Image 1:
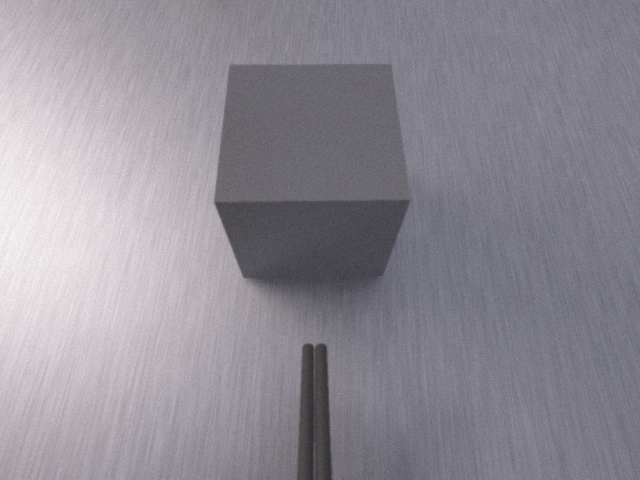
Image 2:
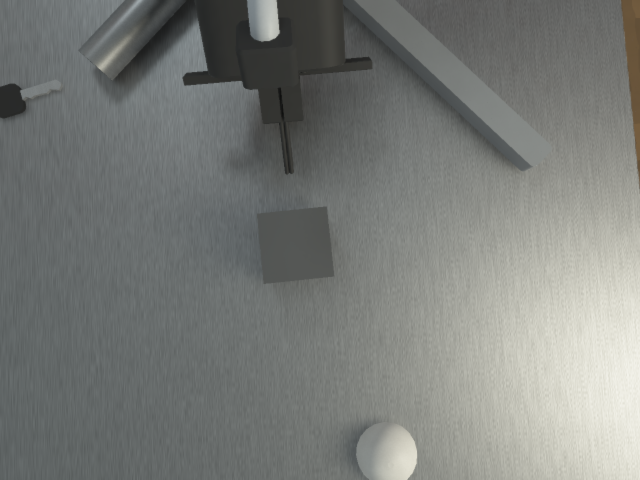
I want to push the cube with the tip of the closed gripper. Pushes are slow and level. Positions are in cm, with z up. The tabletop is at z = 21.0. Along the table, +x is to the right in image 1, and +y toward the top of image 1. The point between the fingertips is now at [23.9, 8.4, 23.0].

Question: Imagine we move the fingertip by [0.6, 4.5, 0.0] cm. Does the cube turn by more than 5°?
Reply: Yes

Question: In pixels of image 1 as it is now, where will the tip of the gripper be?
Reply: [334, 223]

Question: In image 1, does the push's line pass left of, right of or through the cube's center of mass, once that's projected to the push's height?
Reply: Right of it
